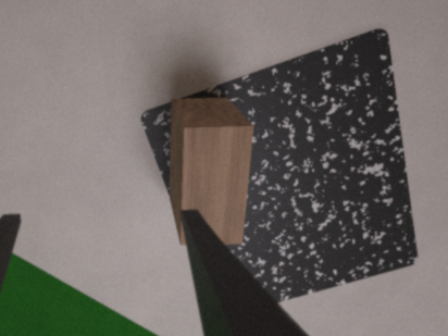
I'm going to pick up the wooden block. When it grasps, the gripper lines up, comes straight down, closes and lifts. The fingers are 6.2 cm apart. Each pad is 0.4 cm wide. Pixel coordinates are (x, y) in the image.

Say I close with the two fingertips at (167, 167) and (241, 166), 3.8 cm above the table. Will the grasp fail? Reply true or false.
false
